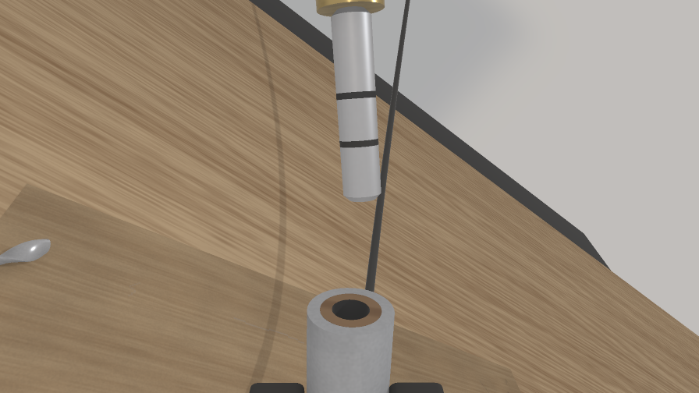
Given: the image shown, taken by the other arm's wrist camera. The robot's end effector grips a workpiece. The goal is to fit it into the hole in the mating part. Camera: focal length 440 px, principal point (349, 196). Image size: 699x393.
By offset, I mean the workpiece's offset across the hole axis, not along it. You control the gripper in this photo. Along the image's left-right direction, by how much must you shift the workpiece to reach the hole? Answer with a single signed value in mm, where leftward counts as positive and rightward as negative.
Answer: +1.3 mm
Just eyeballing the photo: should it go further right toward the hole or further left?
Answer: It should go further left.
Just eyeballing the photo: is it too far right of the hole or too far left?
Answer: It's too far right.
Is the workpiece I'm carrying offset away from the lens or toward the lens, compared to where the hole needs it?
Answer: It's offset toward the lens.
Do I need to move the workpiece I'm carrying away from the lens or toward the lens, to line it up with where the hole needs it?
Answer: I need to move it away from the lens.
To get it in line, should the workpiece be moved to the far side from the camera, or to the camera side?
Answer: To the far side from the camera, 1.8 mm.
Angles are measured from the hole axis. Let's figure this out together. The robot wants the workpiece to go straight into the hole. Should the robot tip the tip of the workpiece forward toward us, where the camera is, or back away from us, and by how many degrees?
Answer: Back away from us, 6 degrees.
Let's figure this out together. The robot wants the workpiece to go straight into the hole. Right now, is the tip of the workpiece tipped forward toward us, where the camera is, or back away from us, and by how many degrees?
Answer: Forward toward us, 6 degrees.
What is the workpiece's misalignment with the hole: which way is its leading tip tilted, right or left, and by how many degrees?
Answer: Right, 6 degrees
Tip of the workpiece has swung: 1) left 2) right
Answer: 2
